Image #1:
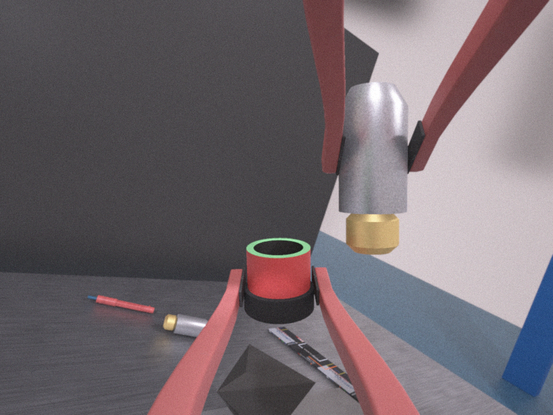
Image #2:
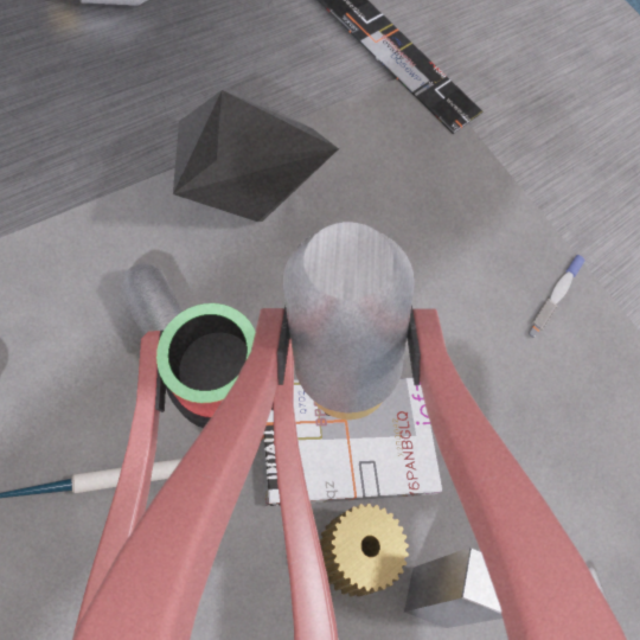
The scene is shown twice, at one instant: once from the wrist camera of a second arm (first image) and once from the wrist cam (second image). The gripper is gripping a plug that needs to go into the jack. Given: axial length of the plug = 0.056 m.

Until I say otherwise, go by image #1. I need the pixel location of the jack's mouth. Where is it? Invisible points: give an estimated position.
[278, 247]

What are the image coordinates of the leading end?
[371, 251]

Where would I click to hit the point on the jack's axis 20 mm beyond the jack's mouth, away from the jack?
[277, 194]

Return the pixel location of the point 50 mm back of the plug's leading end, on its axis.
[372, 104]

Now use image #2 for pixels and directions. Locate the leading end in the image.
[348, 385]

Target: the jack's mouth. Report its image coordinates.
[207, 351]

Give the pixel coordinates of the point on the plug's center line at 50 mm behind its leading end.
[348, 276]

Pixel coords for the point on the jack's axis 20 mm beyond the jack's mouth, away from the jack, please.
[192, 323]

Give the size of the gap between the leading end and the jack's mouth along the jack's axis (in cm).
0.09 cm

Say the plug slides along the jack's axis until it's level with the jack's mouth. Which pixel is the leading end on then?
[348, 386]

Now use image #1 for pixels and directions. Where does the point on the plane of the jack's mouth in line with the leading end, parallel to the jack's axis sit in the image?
[371, 253]

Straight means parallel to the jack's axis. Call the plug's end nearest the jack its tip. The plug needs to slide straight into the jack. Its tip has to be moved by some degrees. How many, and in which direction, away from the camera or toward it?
7 degrees, away from the camera.

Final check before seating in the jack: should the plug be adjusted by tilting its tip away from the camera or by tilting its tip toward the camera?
It should be adjusted by tilting its tip 7° away from the camera.

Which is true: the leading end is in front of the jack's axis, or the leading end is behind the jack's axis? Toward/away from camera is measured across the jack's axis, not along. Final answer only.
In front

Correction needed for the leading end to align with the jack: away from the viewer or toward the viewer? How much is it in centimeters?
Away, 0.45 cm

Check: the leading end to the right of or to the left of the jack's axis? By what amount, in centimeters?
Right, 3.33 cm

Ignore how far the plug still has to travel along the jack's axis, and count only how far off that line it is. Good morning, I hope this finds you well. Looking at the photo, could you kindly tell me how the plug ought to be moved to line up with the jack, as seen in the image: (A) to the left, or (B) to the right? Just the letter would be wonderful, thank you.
A

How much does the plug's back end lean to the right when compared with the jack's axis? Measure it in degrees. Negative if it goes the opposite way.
-1
